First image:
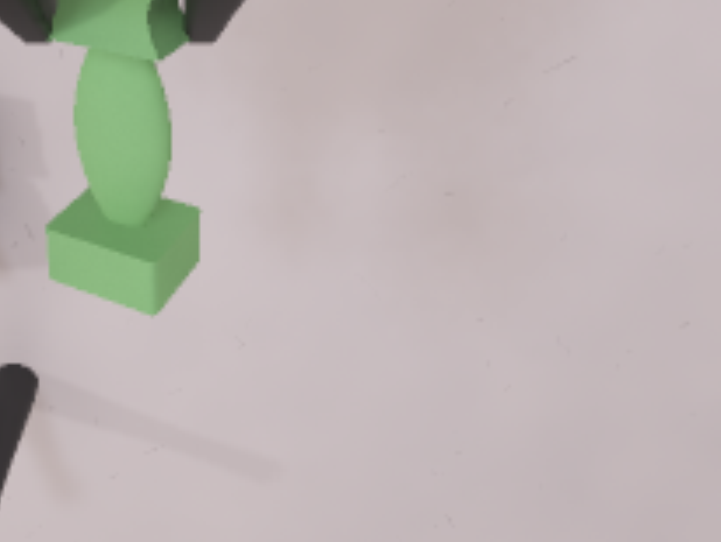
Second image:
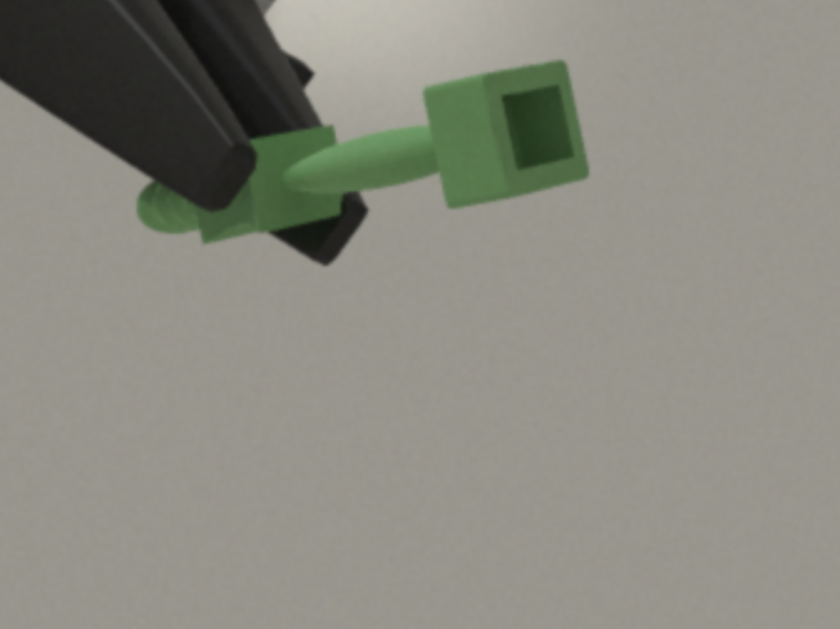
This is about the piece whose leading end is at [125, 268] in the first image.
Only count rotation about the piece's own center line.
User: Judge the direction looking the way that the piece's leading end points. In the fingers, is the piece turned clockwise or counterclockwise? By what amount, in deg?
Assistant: 27° clockwise
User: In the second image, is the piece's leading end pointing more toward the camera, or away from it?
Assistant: toward
